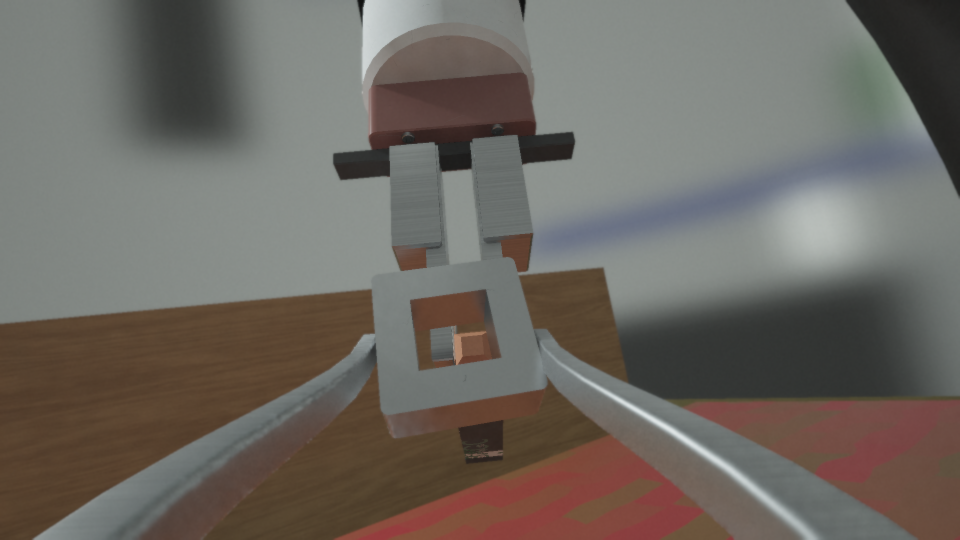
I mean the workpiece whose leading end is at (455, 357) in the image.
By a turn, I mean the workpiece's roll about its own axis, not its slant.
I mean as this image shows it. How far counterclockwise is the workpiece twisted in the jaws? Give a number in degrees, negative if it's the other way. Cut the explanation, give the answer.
+7.6
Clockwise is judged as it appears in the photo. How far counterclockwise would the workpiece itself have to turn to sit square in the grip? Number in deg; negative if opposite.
-7.6
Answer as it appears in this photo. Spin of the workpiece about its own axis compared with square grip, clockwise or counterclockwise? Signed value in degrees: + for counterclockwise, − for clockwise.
+7.6
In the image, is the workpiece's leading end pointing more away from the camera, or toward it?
Away
